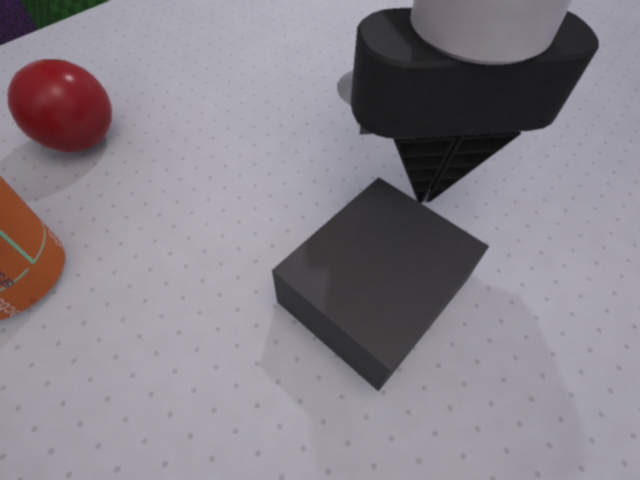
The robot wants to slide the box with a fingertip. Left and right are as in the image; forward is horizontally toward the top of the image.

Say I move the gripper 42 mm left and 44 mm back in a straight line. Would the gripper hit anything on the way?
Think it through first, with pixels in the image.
Path of the gripper's tip: (421, 195) to (363, 250)
Height above the table: 20 mm to 20 mm
After 7 mm, a finger hits the box at (406, 195).
Answer: Yes
